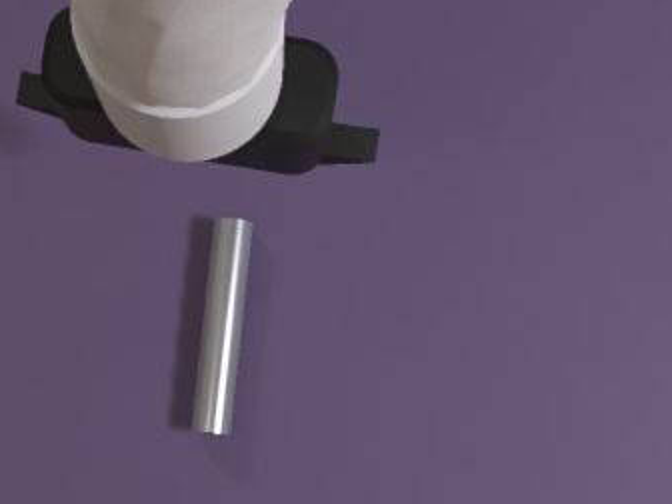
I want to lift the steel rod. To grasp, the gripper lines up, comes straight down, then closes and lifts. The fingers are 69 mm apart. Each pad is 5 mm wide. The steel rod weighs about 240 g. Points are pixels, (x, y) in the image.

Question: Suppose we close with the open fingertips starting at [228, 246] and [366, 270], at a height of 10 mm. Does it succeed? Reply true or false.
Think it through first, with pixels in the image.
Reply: Way in: a finger hits the steel rod at [228, 239].
Answer: false
